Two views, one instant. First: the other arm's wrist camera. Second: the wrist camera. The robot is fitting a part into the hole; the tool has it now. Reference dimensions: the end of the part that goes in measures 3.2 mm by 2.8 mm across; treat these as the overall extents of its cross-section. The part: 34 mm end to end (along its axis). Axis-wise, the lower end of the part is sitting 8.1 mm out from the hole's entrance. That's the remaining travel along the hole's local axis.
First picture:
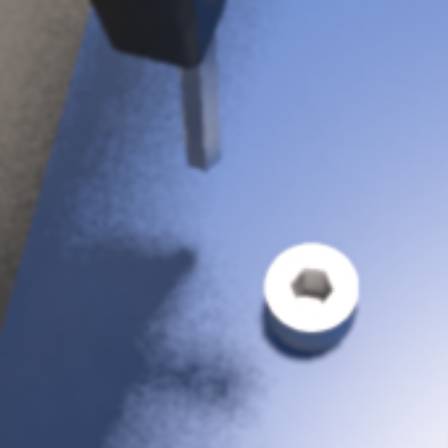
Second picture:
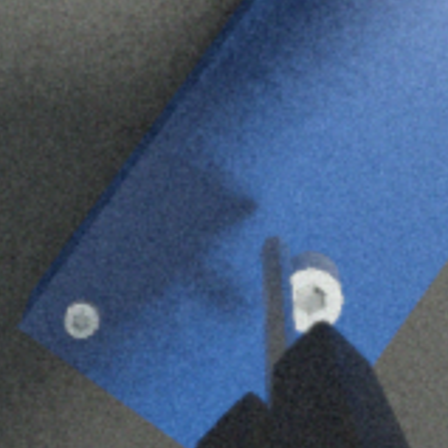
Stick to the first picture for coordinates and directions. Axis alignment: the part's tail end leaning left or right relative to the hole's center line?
Right
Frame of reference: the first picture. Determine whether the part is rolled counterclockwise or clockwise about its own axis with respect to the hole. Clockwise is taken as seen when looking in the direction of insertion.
Clockwise
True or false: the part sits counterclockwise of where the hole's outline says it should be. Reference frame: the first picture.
False.
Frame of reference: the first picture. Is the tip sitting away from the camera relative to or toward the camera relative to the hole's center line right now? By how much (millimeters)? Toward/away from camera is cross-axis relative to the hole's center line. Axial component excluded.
8.0 mm away
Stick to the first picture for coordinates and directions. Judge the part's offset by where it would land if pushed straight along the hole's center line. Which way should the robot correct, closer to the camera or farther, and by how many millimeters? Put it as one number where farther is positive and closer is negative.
-8.0 mm
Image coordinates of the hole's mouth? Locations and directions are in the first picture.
(311, 286)
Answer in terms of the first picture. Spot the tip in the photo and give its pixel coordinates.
(202, 156)
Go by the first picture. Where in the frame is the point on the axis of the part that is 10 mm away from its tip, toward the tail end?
(198, 88)
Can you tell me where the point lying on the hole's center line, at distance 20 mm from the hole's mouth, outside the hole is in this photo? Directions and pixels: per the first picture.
(308, 157)
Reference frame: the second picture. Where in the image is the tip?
(275, 247)
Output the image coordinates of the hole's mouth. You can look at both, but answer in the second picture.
(310, 300)
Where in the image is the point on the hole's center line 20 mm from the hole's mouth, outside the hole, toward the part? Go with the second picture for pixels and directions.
(319, 420)
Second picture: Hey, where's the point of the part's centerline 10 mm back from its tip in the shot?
(278, 303)
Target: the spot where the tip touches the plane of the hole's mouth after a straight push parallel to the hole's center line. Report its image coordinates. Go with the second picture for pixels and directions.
(274, 210)
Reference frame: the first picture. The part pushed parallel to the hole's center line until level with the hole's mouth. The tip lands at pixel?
(208, 206)
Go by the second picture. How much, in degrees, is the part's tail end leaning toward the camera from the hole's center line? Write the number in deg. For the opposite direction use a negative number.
-1
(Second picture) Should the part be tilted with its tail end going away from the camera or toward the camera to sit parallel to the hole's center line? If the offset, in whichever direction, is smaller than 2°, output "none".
none
